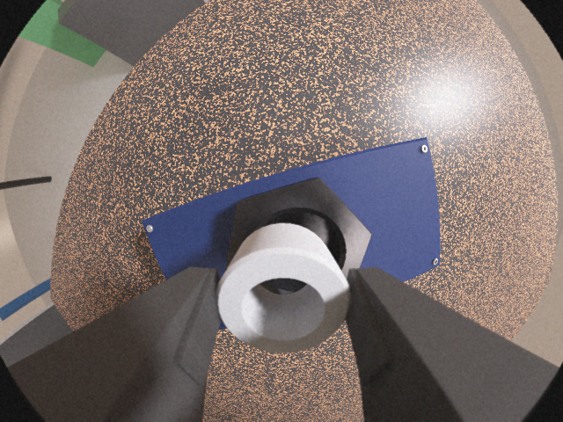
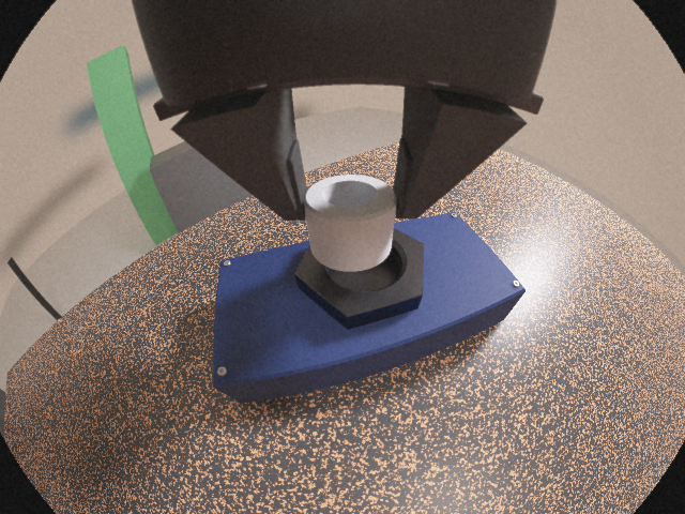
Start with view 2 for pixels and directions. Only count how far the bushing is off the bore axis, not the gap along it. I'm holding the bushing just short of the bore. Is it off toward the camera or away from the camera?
It's off toward the camera.
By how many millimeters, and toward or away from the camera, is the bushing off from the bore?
1.0 mm toward the camera.
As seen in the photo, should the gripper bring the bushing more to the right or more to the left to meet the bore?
It should bring it more to the right.
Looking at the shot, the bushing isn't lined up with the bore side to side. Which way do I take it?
Right
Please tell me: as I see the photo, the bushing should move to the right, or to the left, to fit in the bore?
To the right
